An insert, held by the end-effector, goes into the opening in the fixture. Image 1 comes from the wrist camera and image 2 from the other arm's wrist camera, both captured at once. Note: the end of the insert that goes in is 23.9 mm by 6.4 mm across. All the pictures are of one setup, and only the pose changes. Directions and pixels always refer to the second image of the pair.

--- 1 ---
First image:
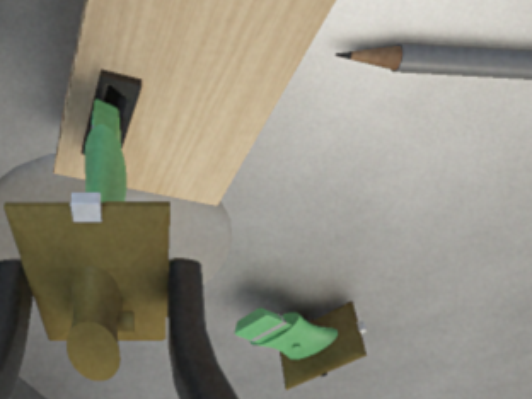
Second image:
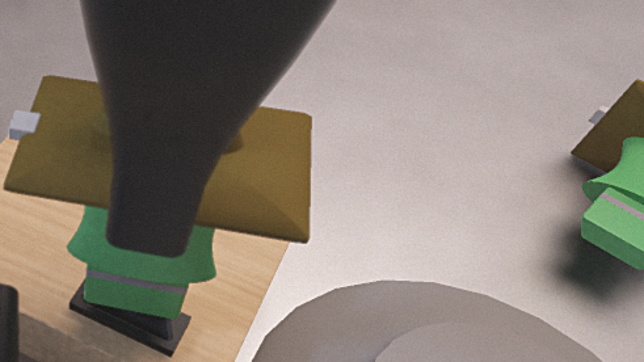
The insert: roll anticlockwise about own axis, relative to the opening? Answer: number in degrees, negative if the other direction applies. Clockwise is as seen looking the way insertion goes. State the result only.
16
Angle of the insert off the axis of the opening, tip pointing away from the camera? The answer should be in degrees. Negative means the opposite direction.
0
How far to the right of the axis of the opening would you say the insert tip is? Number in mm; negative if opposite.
0.1

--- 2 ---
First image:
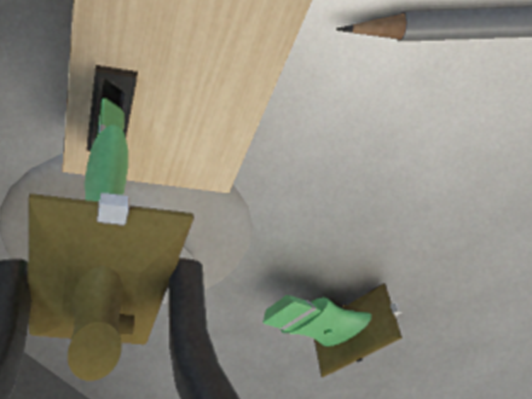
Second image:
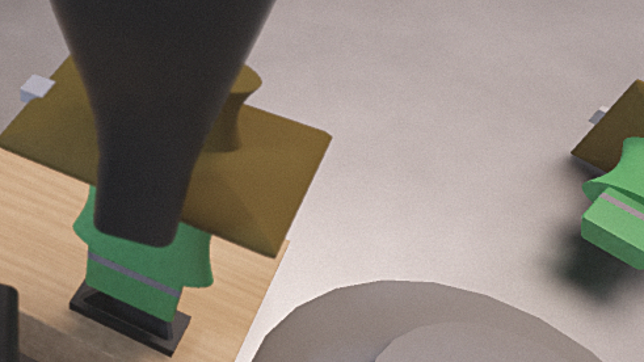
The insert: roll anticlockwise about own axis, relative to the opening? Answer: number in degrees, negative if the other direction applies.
0
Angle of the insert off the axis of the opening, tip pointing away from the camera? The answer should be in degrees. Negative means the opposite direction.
0
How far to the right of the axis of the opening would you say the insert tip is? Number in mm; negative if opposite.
-0.1

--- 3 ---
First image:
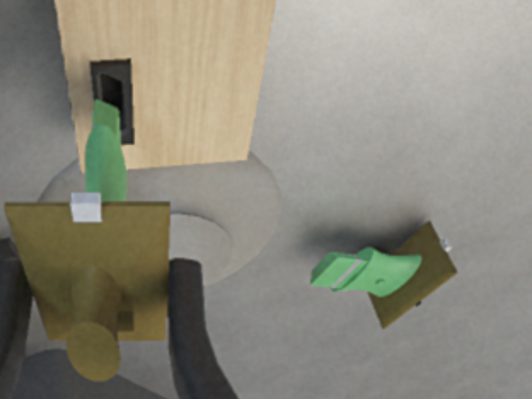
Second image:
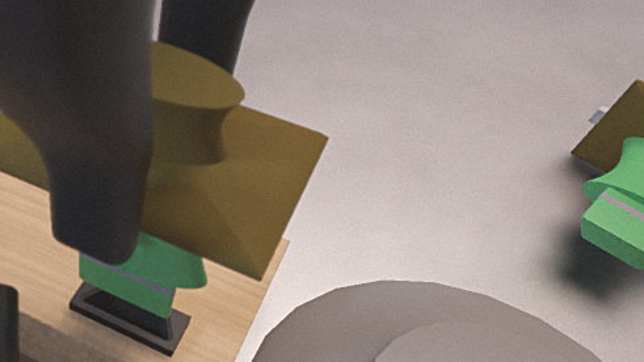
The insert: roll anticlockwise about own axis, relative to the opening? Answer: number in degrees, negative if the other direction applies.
0
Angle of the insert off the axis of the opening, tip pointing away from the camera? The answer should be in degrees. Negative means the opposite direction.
6
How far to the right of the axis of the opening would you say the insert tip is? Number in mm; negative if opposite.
-1.5

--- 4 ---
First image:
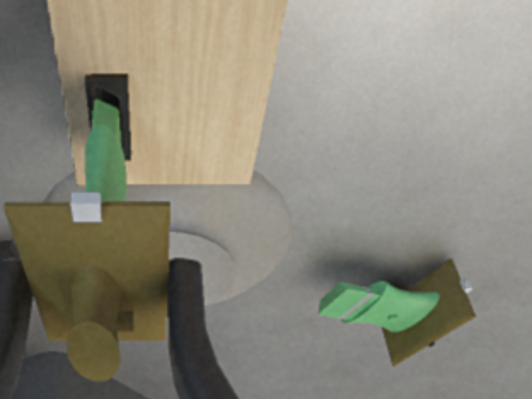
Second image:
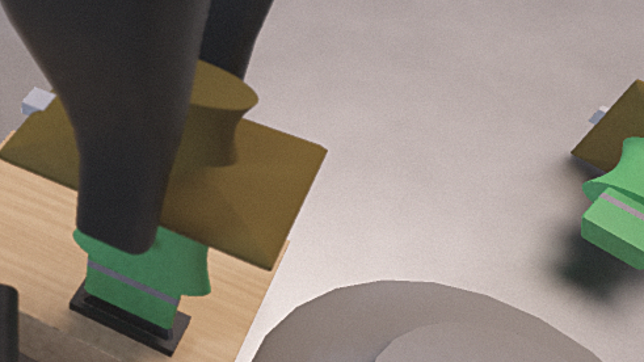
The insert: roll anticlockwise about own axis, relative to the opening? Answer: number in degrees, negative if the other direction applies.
0
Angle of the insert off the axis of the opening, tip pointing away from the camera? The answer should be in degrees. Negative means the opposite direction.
0
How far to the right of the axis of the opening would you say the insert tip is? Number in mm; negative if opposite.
0.0
